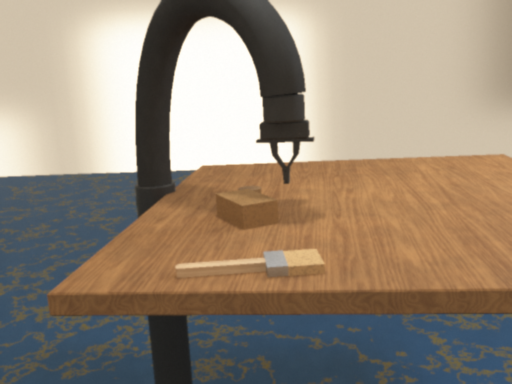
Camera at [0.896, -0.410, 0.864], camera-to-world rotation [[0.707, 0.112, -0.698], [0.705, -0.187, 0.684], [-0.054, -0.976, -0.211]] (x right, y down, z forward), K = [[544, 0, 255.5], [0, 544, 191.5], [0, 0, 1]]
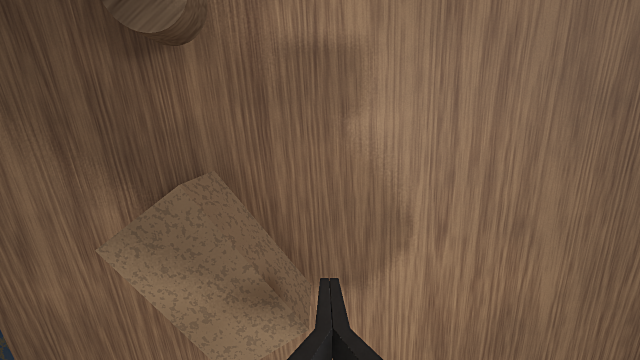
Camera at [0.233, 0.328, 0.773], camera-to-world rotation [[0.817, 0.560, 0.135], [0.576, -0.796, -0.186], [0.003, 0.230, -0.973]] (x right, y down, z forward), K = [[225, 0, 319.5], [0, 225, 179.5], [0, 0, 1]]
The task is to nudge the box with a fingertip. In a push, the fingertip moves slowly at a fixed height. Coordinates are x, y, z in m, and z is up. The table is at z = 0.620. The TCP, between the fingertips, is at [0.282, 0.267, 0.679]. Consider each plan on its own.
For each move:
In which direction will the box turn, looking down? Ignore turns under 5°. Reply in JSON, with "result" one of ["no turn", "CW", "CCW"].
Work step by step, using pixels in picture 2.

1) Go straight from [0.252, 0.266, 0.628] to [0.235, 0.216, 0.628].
Center of mass: [221, 270]
Path: [289, 218] to [231, 258]
The line of the push goes through the center of mass.
That leaves almost no lever to turn it.
Answer: {"result": "no turn"}

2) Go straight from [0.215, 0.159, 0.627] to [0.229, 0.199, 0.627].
Center of mass: [221, 270]
Path: [171, 299] to [213, 269]
The line of the push goes through the center of mass.
That leaves almost no lever to turn it.
Answer: {"result": "no turn"}

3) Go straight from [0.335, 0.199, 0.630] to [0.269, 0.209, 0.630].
Center of mass: [221, 270]
Path: [330, 340] to [265, 290]
Looking along the push, its line passes 0.001 m right of the center of mass.
That leaves almost no lever to turn it.
Answer: {"result": "no turn"}

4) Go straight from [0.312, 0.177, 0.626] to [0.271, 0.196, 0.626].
Center of mass: [221, 270]
Path: [291, 341] to [260, 299]
The line of the push goes through the center of mass.
That leaves almost no lever to turn it.
Answer: {"result": "no turn"}

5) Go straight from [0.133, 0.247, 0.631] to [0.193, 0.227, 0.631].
Center of mass: [221, 270]
Path: [113, 140] to [185, 217]
The line of the push goes through the center of mass.
That leaves almost no lever to turn it.
Answer: {"result": "no turn"}

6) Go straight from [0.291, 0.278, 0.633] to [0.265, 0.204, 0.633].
Center of mass: [221, 270]
Path: [345, 238] to [257, 295]
Looking along the push, its line passes 0.033 m left of the center of mass.
Pushing on the left turns it clockwise.
Answer: {"result": "CW"}
